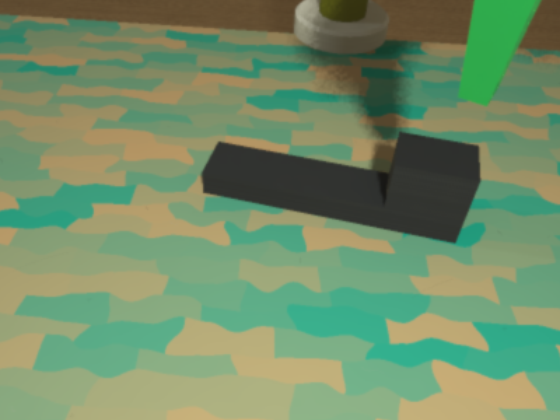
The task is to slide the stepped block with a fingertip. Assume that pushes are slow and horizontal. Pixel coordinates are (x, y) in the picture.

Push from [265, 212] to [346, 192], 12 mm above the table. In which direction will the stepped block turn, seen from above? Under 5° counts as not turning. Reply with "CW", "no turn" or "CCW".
CW
